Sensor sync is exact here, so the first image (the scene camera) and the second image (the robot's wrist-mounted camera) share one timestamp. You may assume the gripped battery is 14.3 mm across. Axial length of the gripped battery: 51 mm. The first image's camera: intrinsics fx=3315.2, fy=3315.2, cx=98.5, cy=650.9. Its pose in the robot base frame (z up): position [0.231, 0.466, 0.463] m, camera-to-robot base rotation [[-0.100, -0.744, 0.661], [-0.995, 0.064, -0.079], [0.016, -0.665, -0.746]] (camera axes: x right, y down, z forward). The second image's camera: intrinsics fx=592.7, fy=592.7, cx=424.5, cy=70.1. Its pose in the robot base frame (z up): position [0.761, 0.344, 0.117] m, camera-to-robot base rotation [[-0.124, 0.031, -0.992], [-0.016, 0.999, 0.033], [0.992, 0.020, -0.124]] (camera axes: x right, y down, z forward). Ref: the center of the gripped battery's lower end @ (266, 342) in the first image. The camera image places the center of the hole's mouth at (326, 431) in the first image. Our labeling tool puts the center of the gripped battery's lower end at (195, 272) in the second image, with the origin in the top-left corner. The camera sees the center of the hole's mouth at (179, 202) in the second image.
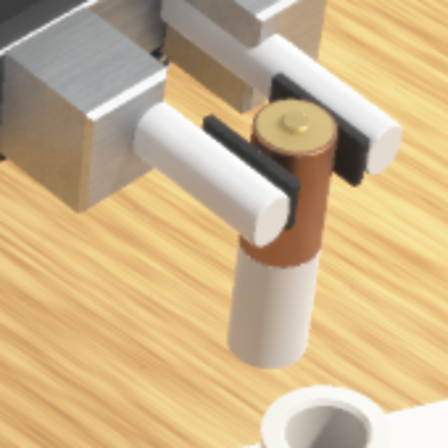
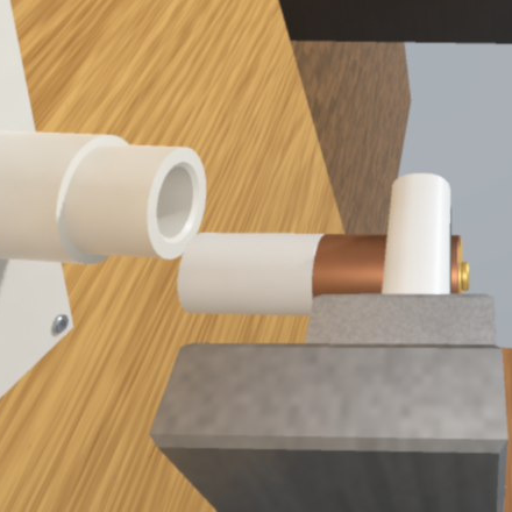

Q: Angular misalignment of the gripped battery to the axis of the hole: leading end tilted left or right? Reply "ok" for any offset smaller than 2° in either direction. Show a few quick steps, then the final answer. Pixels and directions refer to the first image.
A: Leading end at (266, 342)
50 mm back along its center line: (295, 125)
If it were straight, that would be at (282, 121)
The difference has a component of 13.2 px right
At about 6.03 px/mm, that's 13.2 / 6.03 = 2.2 mm
Its rear end leans asin(2.2 / 50) = 3° that way, so its leading end points left
So: Left

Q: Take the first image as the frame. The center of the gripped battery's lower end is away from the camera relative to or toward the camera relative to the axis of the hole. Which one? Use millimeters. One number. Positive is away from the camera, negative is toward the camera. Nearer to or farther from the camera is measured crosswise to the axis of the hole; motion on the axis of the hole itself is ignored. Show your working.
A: The first image: leading end at (266, 342), hole at (326, 431)
The second image: leading end at (195, 272), hole at (179, 202)
Let g be the gap along the axis, d the offset away from the first image's camera, and s the offset to the right in the first image
s ≈ -11.9 mm
In the first image it looks 14.7 mm out along the axis: 0.72 g + 0.7 d + 0.01 s = 14.7
In the second image it looks 4.5 mm out along the axis: 0.88 g - 0.48 d - 0.04 s = 4.5
Solving: g = 10.3 mm, d = 10.5 mm
So: 10.5

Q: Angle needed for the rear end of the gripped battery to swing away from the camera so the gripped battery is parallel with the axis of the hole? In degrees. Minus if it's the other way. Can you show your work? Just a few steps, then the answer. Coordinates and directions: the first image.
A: If it were straight, the gripped battery would be seen about 47° from end-on
It's seen about 46° from end-on
Its rear end leans 47 - 46 = 1° toward the camera, so its leading end points away from the camera
So: 1
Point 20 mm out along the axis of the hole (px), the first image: (334, 348)
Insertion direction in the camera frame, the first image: [-0.02, 0.67, 0.75]
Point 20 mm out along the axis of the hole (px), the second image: (270, 206)
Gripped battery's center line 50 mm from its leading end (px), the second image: (461, 276)
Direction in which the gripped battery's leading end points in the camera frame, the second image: [-0.99, 0.02, 0.10]
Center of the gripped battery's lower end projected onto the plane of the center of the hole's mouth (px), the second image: (143, 268)
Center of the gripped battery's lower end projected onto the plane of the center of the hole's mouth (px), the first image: (263, 385)

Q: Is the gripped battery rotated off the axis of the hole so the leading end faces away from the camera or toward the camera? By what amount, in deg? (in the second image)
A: Toward, 1°
